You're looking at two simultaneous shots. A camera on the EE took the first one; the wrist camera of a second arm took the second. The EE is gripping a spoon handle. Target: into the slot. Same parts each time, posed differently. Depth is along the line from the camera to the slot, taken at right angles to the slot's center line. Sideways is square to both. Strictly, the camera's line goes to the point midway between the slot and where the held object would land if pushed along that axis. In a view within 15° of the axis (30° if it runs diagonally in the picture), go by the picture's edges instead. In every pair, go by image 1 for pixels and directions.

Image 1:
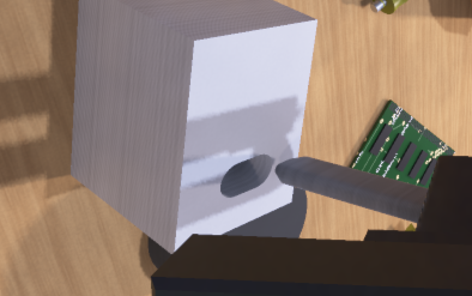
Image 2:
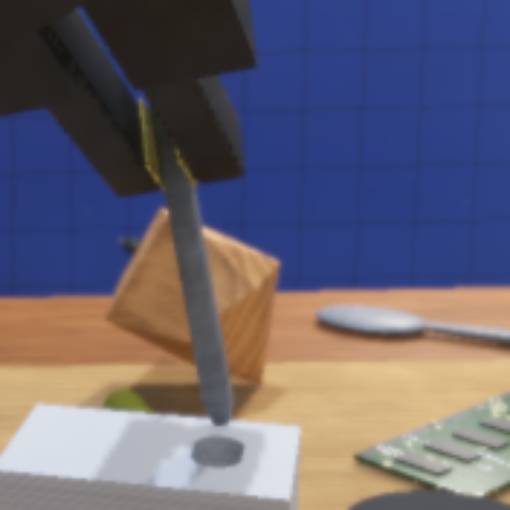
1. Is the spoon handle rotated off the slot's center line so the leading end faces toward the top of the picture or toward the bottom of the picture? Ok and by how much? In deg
11.0° down
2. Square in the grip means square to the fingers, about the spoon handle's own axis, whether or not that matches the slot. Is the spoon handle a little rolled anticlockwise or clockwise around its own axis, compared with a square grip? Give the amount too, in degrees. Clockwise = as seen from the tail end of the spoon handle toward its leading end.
0.0°
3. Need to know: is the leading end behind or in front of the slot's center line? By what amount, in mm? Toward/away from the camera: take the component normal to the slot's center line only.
7.5 mm behind
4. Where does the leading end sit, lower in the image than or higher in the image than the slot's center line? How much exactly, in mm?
6.8 mm higher
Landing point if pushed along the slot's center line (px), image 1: (278, 162)
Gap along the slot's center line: 2.6 mm

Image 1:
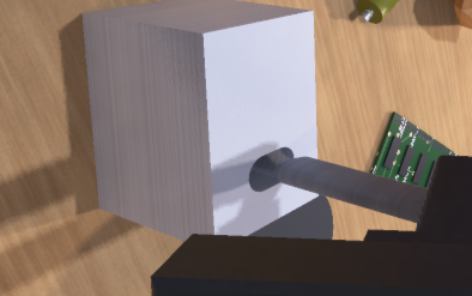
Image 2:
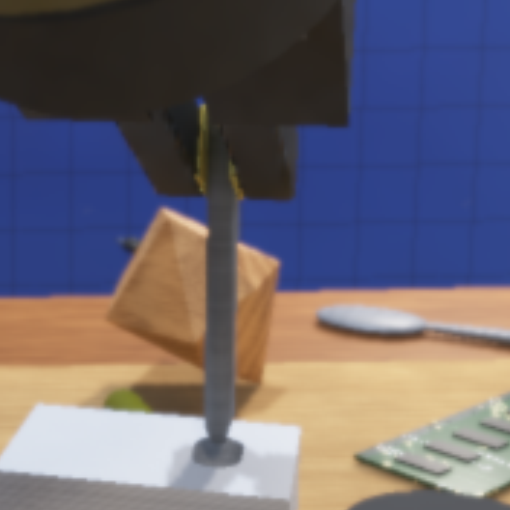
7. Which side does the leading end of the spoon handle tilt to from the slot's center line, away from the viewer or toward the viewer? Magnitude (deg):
0.0°
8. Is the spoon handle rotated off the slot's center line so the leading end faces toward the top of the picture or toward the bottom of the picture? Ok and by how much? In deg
0.0°
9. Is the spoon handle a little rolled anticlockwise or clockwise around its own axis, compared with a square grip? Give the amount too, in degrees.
0.0°
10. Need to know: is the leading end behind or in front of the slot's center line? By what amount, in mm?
2.2 mm behind
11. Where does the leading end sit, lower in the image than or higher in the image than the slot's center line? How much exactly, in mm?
1.4 mm higher
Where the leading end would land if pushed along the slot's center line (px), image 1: (279, 165)
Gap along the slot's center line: 1.8 mm

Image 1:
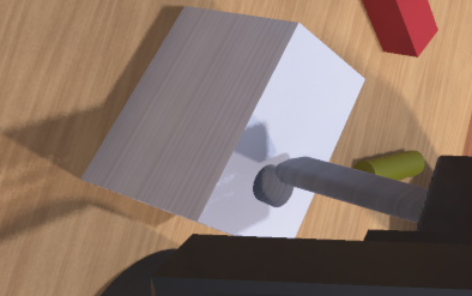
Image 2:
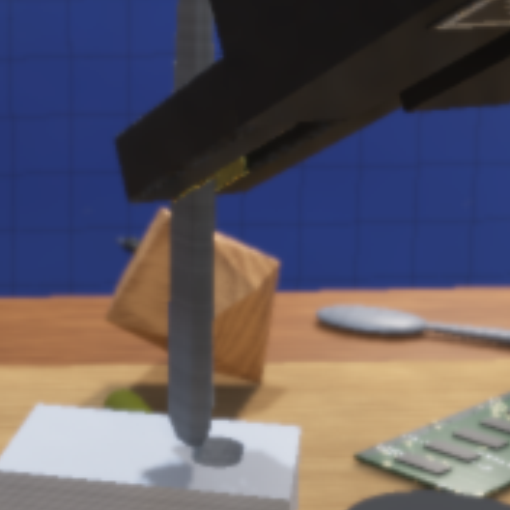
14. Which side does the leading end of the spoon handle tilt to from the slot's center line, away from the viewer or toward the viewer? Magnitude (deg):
0.0°
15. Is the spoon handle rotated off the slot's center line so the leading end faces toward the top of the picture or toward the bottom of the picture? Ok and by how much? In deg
0.0°
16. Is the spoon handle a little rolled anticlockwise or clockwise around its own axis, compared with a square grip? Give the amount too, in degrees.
0.0°
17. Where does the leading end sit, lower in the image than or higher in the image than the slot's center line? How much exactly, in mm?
5.6 mm higher
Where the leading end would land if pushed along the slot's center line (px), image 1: (277, 164)
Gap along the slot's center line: 2.7 mm

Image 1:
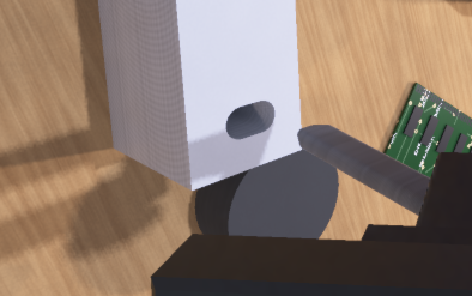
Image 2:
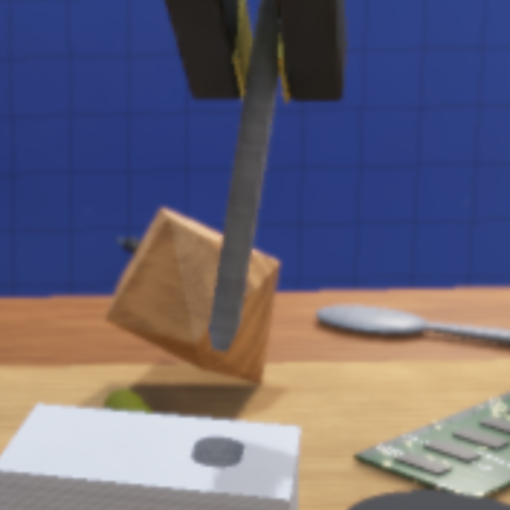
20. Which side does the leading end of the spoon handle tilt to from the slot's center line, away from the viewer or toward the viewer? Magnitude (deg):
4.1° toward
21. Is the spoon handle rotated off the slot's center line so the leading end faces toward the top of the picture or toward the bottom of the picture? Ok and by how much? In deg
5.9° up
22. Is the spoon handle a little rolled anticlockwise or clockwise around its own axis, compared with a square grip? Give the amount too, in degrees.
0.0°
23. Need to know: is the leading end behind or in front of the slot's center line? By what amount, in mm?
3.8 mm behind
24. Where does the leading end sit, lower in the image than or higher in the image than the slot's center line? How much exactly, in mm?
2.5 mm higher
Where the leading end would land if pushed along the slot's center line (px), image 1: (264, 115)
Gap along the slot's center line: 20.6 mm
